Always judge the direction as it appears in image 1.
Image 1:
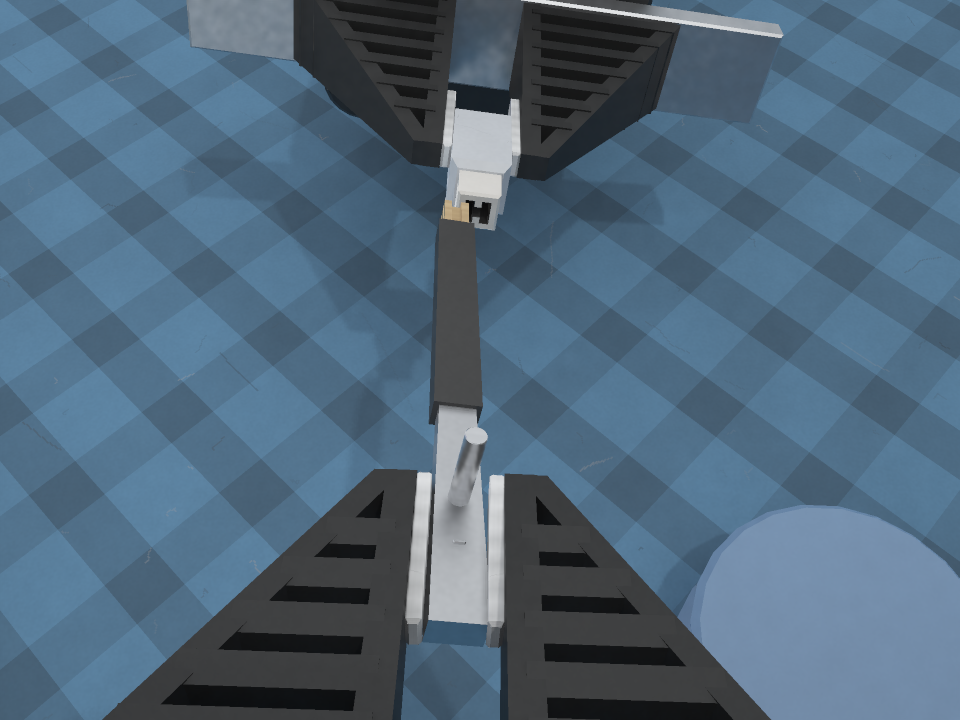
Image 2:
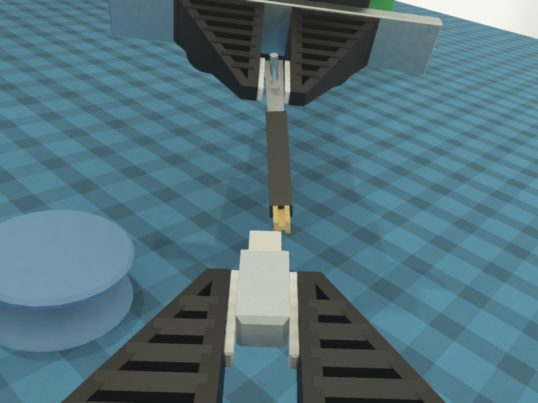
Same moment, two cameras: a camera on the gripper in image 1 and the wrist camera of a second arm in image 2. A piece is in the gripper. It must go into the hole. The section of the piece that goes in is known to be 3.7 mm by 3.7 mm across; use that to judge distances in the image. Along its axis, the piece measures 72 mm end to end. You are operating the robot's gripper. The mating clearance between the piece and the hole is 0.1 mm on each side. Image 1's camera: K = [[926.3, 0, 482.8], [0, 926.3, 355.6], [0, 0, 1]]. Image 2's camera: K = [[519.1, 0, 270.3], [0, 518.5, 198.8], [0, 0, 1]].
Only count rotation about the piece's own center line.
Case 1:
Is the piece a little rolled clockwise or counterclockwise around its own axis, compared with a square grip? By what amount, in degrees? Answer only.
Clockwise, 9°

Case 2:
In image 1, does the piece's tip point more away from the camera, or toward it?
Away
